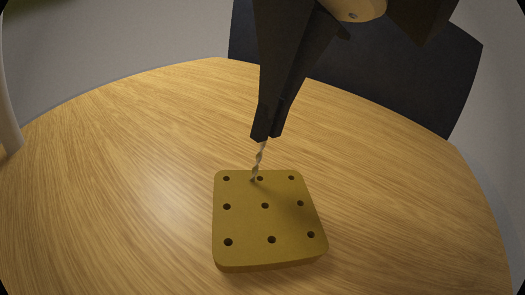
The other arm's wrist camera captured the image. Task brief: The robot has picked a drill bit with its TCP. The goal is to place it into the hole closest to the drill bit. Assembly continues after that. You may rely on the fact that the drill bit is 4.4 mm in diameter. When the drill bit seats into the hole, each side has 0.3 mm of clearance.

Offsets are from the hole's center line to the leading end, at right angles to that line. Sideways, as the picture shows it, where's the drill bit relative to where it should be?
Too far left
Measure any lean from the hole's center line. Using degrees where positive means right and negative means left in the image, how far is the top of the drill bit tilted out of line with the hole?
6.1°
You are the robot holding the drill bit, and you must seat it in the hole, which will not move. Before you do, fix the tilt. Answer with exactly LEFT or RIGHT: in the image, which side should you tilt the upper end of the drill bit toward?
LEFT
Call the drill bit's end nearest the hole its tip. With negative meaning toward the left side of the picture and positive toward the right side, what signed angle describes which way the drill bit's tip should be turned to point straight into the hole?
+6.1°
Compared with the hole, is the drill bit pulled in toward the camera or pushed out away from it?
Pulled in
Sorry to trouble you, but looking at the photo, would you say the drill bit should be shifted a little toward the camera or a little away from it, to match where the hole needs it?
away
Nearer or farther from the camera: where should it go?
farther
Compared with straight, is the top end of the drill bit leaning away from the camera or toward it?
Away
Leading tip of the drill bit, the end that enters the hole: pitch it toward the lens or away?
Away
